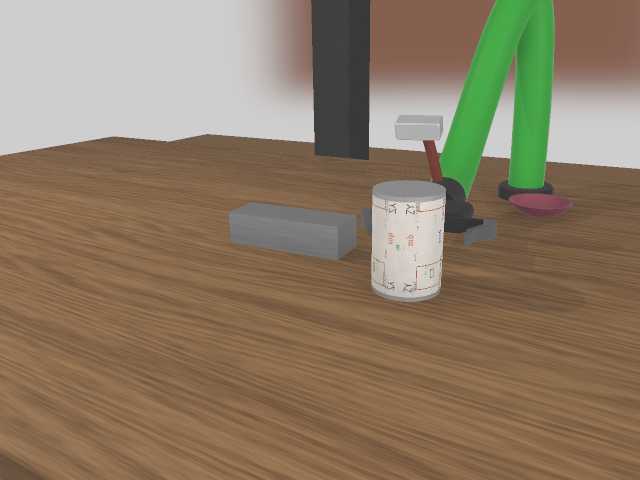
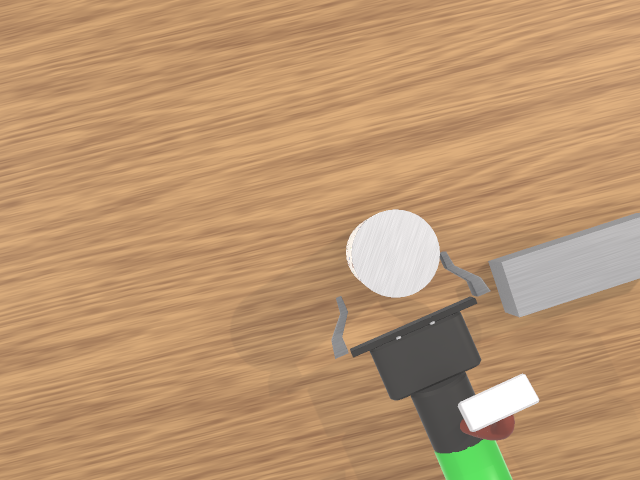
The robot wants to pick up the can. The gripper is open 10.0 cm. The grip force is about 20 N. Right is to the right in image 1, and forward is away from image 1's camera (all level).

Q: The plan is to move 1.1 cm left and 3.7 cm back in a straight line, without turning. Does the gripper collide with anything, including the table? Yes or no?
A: Yes
